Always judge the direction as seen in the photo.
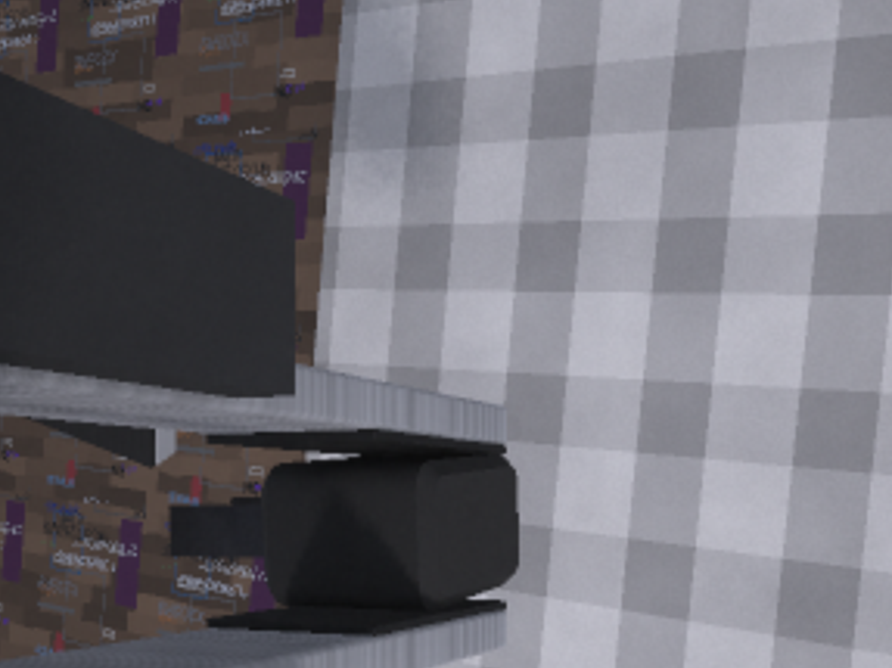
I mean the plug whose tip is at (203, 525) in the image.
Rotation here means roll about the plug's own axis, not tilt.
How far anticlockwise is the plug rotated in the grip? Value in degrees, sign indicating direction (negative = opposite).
5

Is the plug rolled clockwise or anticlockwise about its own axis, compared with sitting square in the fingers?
anticlockwise
